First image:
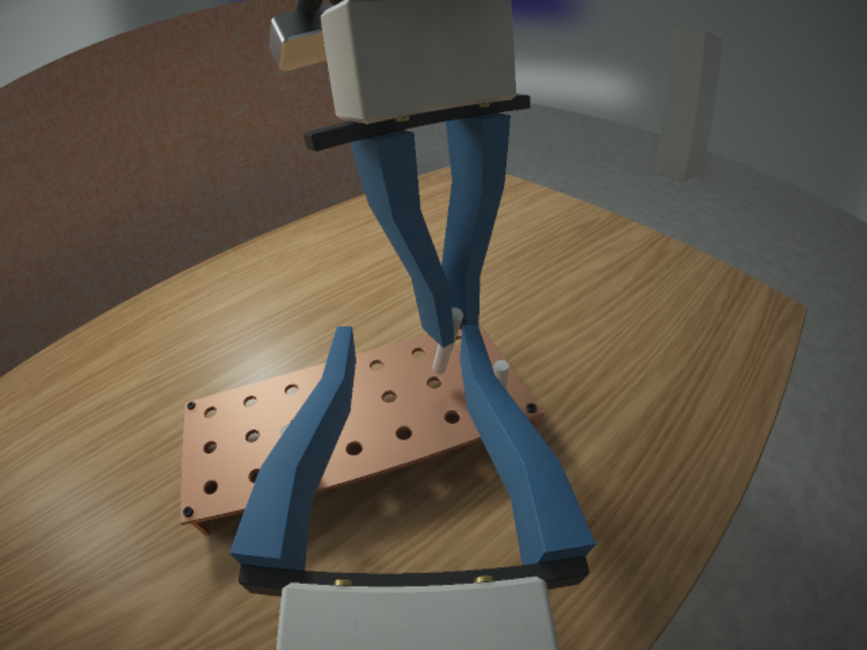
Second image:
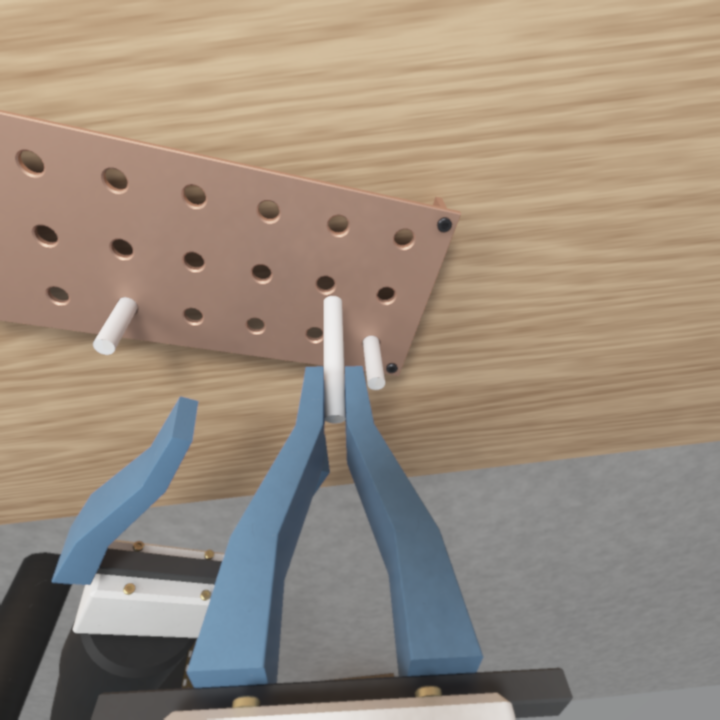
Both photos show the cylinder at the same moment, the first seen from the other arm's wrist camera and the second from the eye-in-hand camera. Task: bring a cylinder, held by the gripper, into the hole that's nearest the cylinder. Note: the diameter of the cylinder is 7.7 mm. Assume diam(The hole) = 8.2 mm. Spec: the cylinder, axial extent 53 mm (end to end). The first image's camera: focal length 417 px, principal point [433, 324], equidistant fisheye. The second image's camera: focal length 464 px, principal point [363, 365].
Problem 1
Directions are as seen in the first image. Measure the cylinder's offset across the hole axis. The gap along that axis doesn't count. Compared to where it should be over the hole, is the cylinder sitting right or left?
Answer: right
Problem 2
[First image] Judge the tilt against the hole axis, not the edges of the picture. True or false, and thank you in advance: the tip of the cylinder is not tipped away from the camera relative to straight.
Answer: False
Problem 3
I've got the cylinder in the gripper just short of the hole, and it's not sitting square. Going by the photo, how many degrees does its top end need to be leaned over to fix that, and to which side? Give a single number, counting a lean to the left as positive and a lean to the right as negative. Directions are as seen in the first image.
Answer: 9°
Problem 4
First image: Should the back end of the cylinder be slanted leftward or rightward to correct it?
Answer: It should be slanted leftward.
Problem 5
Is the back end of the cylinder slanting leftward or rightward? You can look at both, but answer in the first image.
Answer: It slants rightward.
